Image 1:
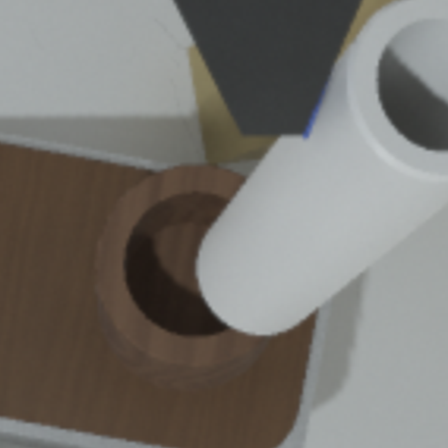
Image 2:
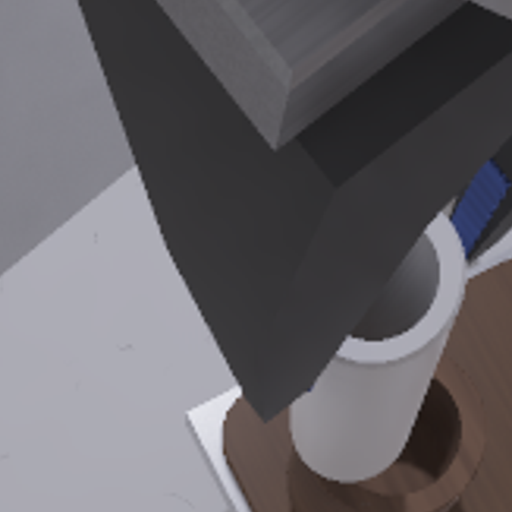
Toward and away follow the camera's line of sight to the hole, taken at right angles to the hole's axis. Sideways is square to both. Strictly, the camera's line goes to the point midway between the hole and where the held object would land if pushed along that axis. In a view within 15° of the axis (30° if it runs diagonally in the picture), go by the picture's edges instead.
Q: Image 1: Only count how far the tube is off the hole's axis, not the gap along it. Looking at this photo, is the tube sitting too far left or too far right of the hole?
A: It's sitting too far right.
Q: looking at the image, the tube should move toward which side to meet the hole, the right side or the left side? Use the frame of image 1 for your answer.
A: the left side
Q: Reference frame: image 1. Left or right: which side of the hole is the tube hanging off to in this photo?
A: right
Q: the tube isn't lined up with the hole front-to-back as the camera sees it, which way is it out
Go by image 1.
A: forward, toward the camera
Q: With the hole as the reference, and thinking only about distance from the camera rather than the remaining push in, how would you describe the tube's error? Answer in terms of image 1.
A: Closer to the camera than the target
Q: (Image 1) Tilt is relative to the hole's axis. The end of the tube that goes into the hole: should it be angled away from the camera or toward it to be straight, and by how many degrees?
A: Away from the camera, 5°
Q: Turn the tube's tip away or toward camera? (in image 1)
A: away
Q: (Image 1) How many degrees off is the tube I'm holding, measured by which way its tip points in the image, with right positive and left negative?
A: -9°
